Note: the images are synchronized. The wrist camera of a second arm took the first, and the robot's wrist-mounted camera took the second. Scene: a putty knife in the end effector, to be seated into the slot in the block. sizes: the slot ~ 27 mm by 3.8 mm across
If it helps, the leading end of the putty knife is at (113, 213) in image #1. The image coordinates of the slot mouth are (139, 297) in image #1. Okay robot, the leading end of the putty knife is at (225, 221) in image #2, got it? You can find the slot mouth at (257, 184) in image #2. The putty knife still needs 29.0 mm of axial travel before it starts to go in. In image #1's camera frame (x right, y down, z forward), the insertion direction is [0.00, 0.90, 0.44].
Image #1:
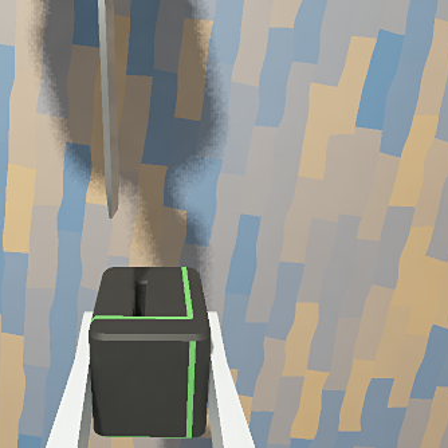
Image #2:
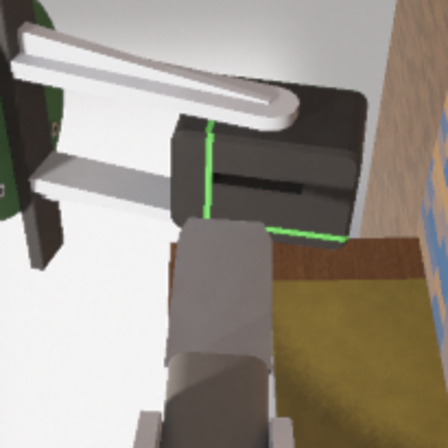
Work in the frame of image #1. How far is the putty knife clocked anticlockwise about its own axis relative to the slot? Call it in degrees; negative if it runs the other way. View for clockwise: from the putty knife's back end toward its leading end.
-1
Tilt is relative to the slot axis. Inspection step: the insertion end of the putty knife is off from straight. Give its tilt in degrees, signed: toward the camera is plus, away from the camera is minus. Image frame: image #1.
7°
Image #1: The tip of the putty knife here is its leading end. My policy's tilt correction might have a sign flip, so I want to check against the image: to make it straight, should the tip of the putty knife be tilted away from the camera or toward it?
The tip should be tilted away from the camera.
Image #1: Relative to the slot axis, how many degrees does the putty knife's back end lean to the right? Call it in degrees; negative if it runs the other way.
-1
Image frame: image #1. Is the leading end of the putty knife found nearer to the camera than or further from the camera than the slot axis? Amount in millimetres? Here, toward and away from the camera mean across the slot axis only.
4.8 mm nearer
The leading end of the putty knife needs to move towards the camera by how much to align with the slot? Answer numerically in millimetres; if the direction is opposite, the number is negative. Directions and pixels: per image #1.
-4.8
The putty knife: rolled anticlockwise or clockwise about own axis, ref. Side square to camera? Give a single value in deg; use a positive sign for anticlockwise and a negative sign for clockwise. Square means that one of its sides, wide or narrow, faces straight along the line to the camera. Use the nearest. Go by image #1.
-5
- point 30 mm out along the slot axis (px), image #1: (139, 205)
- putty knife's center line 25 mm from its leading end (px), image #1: (110, 122)
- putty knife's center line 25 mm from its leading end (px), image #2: (222, 280)
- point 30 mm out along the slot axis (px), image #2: (242, 247)
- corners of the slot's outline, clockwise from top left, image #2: (212, 173), (303, 185), (301, 195), (212, 184)
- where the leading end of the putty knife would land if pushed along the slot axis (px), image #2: (241, 161)
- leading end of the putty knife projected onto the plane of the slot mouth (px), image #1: (116, 304)
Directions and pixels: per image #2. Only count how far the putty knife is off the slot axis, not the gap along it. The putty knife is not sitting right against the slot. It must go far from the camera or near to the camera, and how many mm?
Far from the camera, by 6.3 mm.
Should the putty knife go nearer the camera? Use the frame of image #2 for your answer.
No
